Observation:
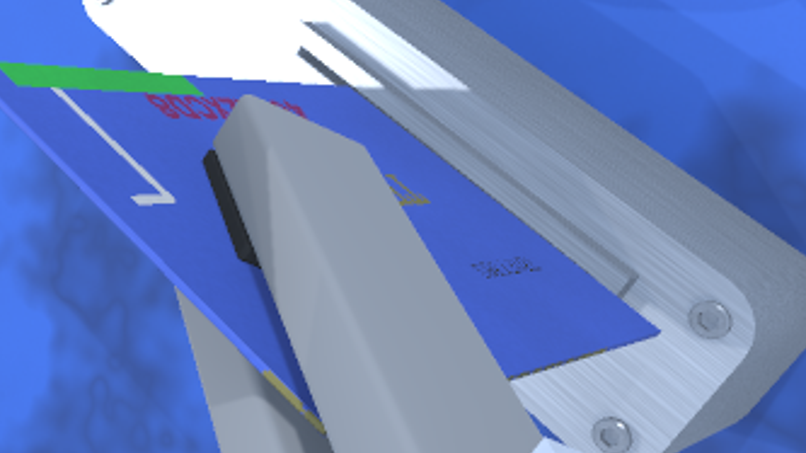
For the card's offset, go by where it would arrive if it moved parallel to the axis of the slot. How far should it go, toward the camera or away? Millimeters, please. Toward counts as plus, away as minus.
-7.9 mm
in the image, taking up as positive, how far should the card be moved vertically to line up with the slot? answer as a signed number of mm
+6.5 mm
